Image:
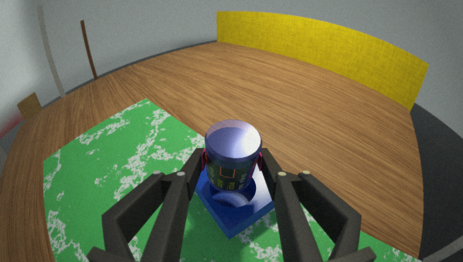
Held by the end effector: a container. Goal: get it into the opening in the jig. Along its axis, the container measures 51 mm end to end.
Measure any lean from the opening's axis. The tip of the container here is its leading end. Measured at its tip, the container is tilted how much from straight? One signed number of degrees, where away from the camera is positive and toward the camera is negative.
+4°
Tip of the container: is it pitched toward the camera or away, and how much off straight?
Away, 4°
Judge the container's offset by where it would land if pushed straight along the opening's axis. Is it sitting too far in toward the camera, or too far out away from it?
Too far out away from it
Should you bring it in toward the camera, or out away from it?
In toward the camera
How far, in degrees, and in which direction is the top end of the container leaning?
4° to the right
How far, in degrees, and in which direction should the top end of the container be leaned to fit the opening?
4° to the left
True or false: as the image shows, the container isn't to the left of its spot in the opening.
False
